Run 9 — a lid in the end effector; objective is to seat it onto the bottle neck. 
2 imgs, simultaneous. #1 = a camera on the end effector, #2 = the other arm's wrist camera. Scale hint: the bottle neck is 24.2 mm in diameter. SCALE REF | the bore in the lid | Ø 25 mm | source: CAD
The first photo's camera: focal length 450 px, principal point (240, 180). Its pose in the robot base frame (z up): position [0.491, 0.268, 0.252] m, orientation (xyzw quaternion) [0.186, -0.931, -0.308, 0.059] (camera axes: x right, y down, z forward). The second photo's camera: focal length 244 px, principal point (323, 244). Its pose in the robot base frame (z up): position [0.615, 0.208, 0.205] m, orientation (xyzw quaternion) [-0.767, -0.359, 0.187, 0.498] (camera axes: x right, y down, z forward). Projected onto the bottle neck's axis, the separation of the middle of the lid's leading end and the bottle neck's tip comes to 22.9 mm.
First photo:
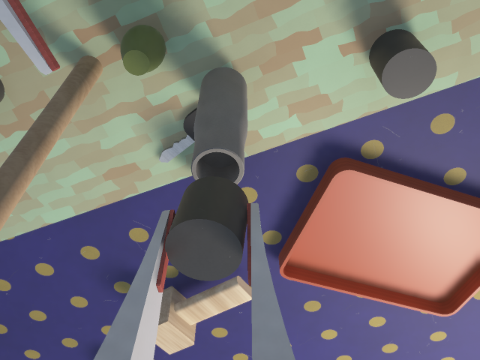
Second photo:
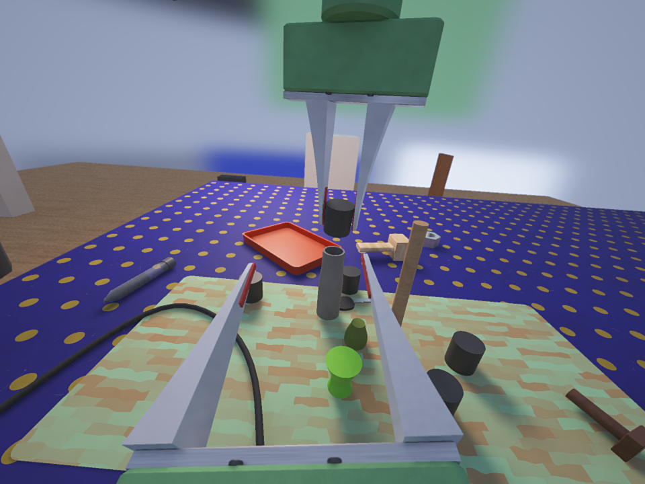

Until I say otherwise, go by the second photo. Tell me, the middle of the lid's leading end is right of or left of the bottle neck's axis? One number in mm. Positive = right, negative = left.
0

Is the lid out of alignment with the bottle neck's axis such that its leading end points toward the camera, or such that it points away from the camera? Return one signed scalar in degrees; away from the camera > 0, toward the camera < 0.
7.8

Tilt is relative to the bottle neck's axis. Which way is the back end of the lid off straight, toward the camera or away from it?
Toward the camera, by 7.8°.

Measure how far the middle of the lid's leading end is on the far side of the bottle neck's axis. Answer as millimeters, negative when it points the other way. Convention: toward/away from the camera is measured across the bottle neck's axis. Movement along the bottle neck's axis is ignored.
1

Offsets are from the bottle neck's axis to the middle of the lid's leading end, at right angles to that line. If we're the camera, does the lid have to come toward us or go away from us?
toward us

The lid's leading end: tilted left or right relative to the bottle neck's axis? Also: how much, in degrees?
left, 2.6 degrees

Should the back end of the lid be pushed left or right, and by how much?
Left, 2.6°

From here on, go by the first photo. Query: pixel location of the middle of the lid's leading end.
(215, 205)

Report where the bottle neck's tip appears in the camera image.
(217, 170)

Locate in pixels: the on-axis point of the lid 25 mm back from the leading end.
(205, 242)

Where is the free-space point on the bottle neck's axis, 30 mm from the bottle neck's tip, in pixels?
(214, 213)

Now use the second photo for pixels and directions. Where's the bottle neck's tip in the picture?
(334, 250)

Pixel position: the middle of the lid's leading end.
(336, 230)

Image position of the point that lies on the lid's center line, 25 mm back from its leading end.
(339, 209)

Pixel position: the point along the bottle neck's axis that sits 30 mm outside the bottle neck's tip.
(336, 224)

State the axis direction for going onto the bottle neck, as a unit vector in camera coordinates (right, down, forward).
[-0.07, 0.90, 0.43]

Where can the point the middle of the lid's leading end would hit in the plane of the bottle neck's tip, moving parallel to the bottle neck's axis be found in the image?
(334, 250)

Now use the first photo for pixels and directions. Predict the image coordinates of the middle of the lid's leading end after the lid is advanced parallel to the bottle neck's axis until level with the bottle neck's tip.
(217, 173)
